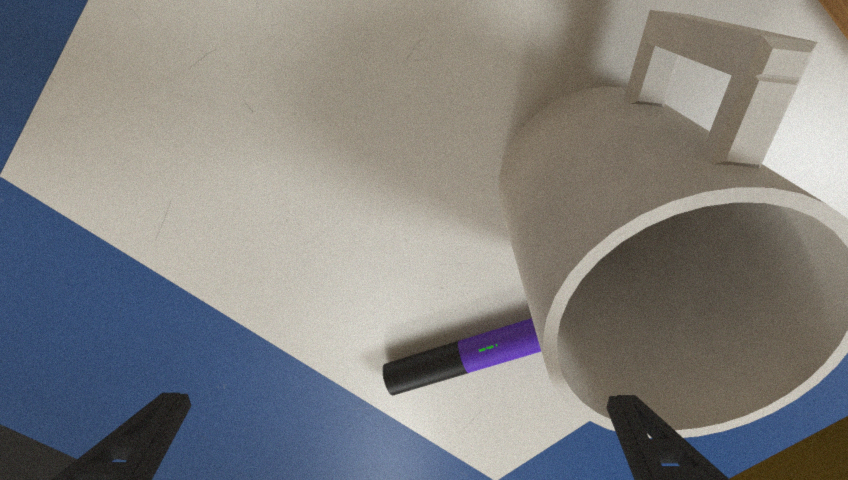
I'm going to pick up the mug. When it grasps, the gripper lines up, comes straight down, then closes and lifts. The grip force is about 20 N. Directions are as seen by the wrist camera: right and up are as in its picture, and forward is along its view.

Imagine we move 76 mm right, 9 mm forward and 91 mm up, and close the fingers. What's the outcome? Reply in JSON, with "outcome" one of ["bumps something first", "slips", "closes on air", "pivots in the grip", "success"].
{"outcome": "success"}

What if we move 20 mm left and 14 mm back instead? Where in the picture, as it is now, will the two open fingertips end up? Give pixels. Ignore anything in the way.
(76, 417) and (542, 420)

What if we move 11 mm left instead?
(147, 398) and (563, 401)

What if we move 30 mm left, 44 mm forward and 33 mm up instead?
(163, 265) and (475, 266)

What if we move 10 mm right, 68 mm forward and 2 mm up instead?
(295, 339) and (569, 340)
